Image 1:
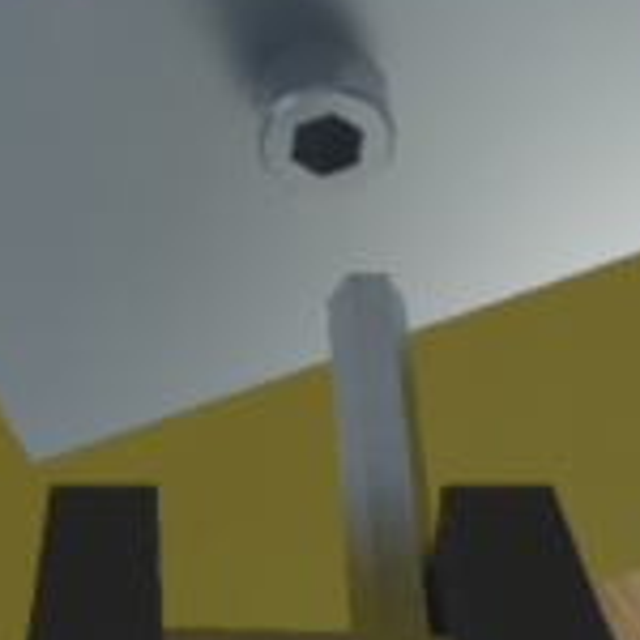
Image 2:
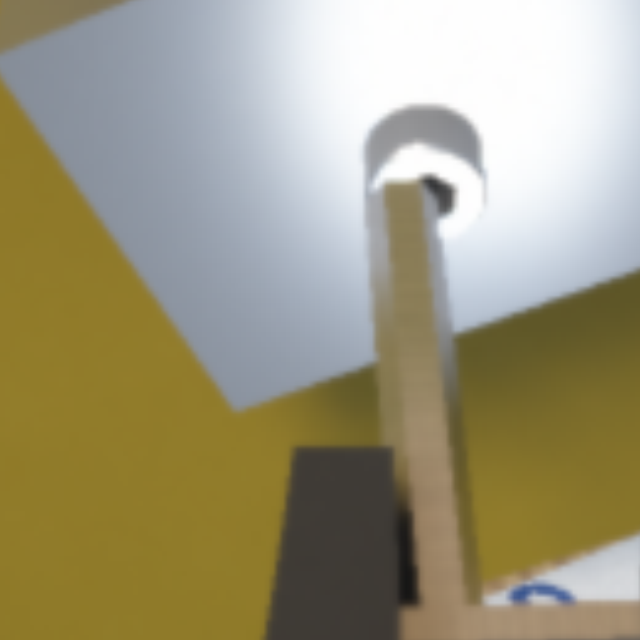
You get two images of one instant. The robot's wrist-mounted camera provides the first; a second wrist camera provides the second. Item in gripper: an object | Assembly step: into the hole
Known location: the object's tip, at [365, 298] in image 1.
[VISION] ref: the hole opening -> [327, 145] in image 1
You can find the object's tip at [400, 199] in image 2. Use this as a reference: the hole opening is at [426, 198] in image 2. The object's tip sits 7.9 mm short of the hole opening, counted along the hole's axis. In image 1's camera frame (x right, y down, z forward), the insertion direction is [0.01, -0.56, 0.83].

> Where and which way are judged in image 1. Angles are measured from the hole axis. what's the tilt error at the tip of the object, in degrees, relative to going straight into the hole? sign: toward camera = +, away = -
-5°

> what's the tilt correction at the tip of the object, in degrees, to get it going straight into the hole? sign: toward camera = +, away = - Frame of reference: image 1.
+5°

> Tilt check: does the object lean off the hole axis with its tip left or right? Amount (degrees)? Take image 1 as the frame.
1 deg right

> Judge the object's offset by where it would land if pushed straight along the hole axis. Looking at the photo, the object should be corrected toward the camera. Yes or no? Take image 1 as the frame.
Yes

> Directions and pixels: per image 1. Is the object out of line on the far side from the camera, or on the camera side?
On the far side from the camera, 7 mm.
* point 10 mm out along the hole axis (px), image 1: [338, 236]
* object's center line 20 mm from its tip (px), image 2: [423, 432]
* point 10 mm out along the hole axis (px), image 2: [433, 293]
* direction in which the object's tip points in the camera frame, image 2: [-0.05, -0.67, 0.74]
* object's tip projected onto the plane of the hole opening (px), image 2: [396, 127]
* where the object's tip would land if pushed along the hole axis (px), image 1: [356, 226]
